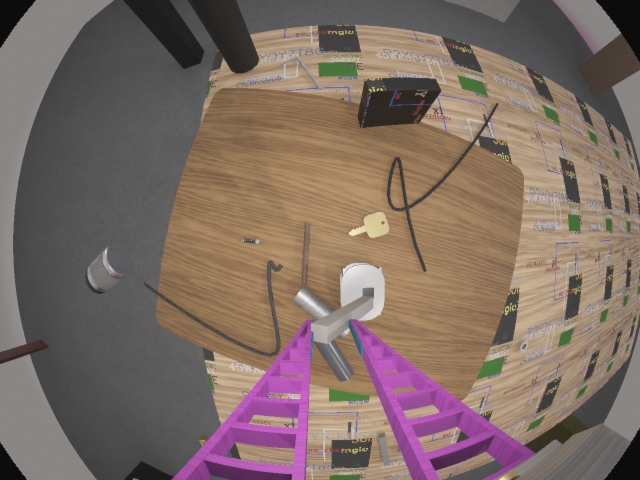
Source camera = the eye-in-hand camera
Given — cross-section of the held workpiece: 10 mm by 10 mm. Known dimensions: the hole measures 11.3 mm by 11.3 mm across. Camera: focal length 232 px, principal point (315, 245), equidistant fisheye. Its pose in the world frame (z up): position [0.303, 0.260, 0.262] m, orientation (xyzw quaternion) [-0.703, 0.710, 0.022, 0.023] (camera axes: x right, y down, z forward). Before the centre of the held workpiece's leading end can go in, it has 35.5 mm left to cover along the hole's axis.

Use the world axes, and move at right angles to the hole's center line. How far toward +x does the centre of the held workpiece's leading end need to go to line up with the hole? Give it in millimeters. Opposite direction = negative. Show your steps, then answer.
Move to the right ≈ 6.2 mm, along [-0.01, -1.00, 0.00]
Move toward the bottom of the picture ≈ -0.1 mm, along [-1.00, 0.01, 0.00]
x: 6.2 × -0.01 + -0.1 × -1.0 = 0.0 mm
Answer: 0.0
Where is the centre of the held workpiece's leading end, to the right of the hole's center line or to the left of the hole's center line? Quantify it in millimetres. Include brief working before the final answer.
Tip at (367, 302), hole at (368, 293)
Gap along the axis ≈ 35.5 mm
Pushed straight in, it lands at (362, 293)
Its miss has a component of 6.1 px to the left
Scale that way ≈ 0.98 px/mm
Offset = 6.1 / 0.98 = 6.2 mm
Answer: left, 6.2 mm
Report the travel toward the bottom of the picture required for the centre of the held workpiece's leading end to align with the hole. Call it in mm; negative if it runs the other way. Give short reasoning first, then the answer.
Tip at (367, 302), hole at (368, 293)
Gap along the axis ≈ 35.5 mm
Pushed straight in, it lands at (362, 293)
Its miss has a component of 0.1 px toward the bottom of the picture
Scale that way ≈ 0.98 px/mm
Offset = 0.1 / 0.98 = 0.1 mm
Answer: -0.1
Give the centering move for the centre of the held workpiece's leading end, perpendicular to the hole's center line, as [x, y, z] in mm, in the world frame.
[0.0, -6.2, 0.0]
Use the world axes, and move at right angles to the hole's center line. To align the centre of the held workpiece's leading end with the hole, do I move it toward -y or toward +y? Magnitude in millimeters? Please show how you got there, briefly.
Move to the right ≈ 6.2 mm, along [-0.01, -1.00, 0.00]
Move toward the bottom of the picture ≈ -0.1 mm, along [-1.00, 0.01, 0.00]
y: 6.2 × -1.0 + -0.1 × 0.01 = -6.2 mm
Answer: -y, 6.2 mm
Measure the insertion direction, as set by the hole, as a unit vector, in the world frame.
[0.00, 0.00, -1.00]
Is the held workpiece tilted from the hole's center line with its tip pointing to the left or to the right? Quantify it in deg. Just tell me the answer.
right, 27 degrees
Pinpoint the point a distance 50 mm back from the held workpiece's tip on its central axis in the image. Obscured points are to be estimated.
(344, 317)
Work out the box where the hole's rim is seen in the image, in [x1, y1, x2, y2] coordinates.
[362, 287, 374, 299]
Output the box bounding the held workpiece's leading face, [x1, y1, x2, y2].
[362, 295, 373, 308]
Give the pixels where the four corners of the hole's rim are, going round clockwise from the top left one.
(362, 288), (374, 287), (373, 298), (362, 299)
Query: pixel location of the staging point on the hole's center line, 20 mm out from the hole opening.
(371, 297)
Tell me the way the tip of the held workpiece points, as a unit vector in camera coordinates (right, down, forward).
[0.50, 0.02, 0.86]
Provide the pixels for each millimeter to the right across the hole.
1.0
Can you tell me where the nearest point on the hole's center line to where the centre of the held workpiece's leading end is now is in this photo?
(375, 301)
